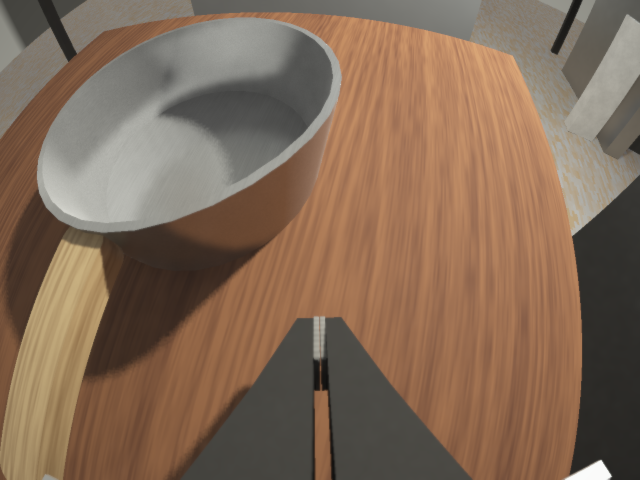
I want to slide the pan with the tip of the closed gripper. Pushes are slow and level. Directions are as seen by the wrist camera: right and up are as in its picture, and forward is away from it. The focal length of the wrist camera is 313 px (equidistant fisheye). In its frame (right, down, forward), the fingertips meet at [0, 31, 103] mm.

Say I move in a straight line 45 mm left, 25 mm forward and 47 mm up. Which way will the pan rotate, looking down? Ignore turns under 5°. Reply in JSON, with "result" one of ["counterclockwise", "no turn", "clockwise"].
{"result": "no turn"}
